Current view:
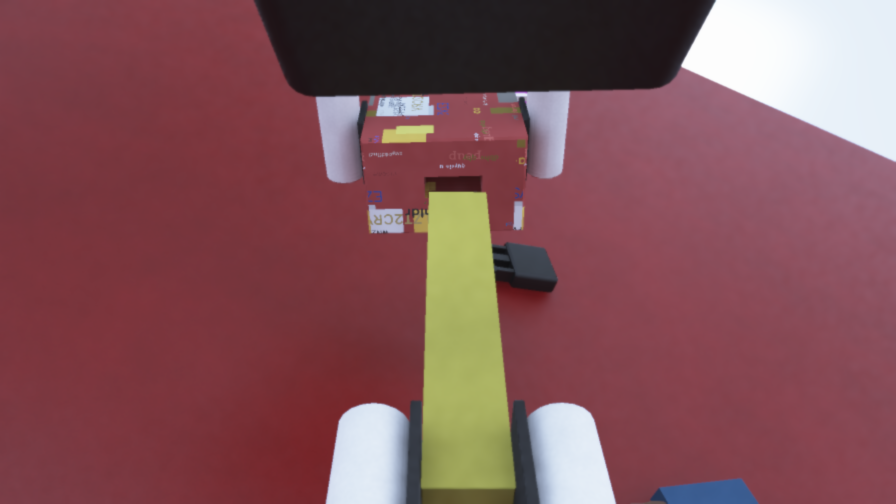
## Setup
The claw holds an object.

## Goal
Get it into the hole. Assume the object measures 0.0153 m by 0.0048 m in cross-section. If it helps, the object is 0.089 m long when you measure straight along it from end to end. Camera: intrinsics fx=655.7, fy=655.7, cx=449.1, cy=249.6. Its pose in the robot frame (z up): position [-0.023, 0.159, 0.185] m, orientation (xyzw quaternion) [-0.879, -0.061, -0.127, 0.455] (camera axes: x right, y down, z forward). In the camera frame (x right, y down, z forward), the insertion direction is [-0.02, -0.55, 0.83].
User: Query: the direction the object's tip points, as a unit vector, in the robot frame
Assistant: [-0.01, 1.00, 0.03]
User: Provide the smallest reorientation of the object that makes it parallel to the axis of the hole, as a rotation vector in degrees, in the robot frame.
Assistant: [-4, 0, -1]
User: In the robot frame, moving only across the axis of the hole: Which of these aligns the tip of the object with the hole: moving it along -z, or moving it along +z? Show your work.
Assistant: Move right ≈ -1.0 mm, along [0.95, 0.01, 0.33]
Move to the far side ≈ 7.5 mm, along [0.33, -0.03, -0.94]
z: -1.0 × 0.33 + 7.5 × -0.94 = -7.4 mm
Final answer: -z
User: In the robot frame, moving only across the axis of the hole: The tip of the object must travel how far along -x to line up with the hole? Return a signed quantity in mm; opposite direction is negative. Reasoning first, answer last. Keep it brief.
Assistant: Move right ≈ -1.0 mm, along [0.95, 0.01, 0.33]
Move to the far side ≈ 7.5 mm, along [0.33, -0.03, -0.94]
x: -1.0 × 0.95 + 7.5 × 0.33 = 1.5 mm
Final answer: -1.5
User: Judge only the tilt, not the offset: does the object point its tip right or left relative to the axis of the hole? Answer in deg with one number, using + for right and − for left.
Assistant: 1
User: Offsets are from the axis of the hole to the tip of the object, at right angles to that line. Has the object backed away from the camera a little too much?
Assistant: No
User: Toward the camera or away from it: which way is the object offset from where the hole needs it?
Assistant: Toward
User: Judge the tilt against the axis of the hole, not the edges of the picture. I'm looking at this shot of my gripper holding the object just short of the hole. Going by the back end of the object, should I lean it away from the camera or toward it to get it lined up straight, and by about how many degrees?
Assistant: Toward the camera, 4°
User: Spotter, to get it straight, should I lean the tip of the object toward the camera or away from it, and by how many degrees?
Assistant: Away from the camera, 4°
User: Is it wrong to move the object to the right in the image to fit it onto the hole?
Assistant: Yes
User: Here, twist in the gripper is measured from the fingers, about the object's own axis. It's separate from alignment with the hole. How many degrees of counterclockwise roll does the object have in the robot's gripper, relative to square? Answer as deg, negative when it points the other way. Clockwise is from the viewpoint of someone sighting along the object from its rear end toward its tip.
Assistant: 0
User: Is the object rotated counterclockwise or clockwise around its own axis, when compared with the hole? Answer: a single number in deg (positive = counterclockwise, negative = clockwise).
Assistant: -2
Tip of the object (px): (457, 199)
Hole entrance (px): (453, 186)
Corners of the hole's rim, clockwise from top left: (423, 177), (482, 175), (482, 196), (424, 198)
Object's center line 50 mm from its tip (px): (462, 329)
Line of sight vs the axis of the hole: 28 degrees
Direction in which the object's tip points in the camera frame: [-0.01, -0.61, 0.79]
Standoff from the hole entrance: 21.2 mm
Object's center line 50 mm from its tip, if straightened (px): (464, 316)
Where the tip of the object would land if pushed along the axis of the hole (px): (455, 164)
